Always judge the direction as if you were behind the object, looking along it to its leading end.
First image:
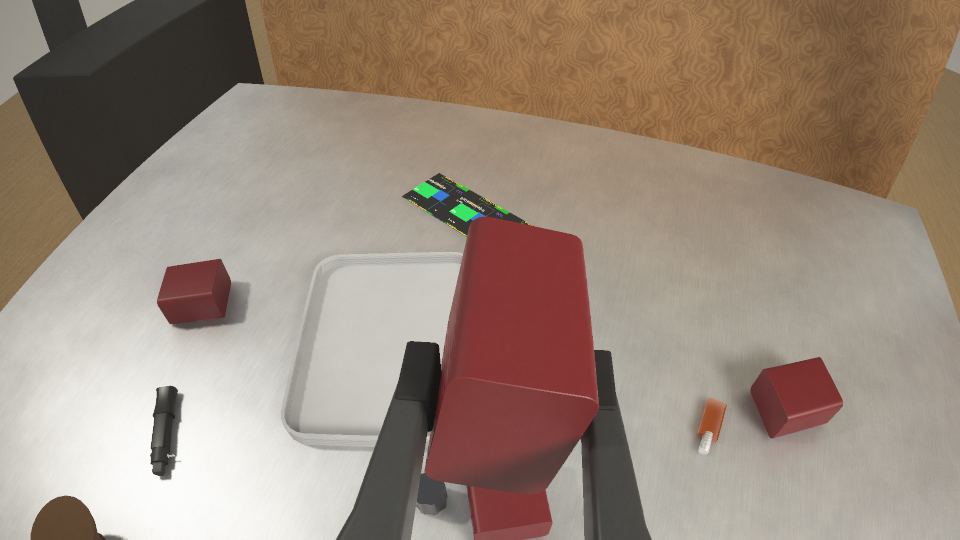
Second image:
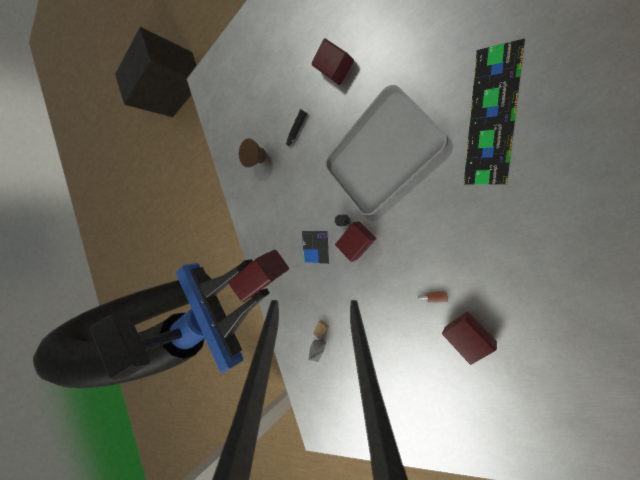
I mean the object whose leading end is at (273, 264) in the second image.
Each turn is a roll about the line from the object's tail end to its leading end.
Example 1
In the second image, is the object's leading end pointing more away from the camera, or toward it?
Toward
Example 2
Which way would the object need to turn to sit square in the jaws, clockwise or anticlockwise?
Anticlockwise
